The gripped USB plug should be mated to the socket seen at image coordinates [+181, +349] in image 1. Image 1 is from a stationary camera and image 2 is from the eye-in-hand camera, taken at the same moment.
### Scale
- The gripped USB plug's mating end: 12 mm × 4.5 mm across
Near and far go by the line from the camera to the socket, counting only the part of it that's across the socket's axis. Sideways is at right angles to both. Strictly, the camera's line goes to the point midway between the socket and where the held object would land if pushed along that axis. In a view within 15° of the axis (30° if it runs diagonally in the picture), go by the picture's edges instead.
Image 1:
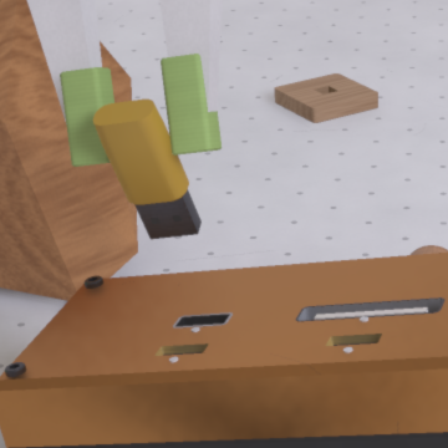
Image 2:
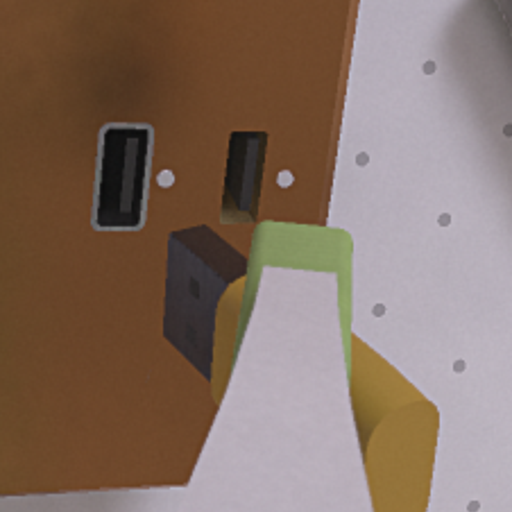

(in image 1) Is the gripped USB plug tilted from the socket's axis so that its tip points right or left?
Right

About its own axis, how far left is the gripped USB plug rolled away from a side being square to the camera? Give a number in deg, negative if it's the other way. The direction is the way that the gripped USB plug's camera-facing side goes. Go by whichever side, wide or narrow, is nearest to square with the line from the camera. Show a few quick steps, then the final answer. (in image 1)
Across its tip, its midline runs from (152, 233) to (200, 228)
Square to the camera, that would run from (152, 241) to (200, 220)
So it's rolled about 27° left
=> 27

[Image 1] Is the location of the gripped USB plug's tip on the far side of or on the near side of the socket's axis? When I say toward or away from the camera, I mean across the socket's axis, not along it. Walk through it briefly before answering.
Image 1: tip at (176, 231), socket at (181, 349)
Image 2: tip at (183, 279), socket at (243, 178)
Let g be the gap along the axis, d the offset away from image 1's camera, and s the offset to the right in image 1
s ≈ 5.7 mm
In image 1 it looks 26.8 mm out along the axis: 0.91 g + 0.41 d = 26.8
In image 2 it looks -10.3 mm across the axis (right is positive): -0.99 d + 0.11 s = -10.3
Solving: g = 24.5 mm, d = 11.0 mm
=> Far side

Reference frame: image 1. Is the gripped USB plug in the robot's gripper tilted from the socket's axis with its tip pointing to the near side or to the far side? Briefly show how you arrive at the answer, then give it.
If it were straight, the gripped USB plug would be seen about 70° from end-on
It's seen about 53° from end-on
Its rear end leans 70 - 53 = 17° to the near side, so its tip points to the far side
=> Far side
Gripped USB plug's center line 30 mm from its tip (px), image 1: (131, 130)
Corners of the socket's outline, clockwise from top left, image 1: (161, 346), (209, 343), (202, 353), (154, 355)
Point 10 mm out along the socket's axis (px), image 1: (171, 311)
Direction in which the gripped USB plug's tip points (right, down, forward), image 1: [0.26, 0.69, 0.67]
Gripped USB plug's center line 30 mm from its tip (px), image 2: (361, 442)
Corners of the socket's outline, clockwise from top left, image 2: (230, 131), (268, 131), (256, 223), (219, 223)
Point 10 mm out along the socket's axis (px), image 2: (264, 216)
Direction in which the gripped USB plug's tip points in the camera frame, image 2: [-0.53, -0.30, 0.79]
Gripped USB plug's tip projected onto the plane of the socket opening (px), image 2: (143, 175)
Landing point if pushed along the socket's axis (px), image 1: (200, 325)

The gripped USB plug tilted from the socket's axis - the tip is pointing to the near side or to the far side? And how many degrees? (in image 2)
Near side, 9°
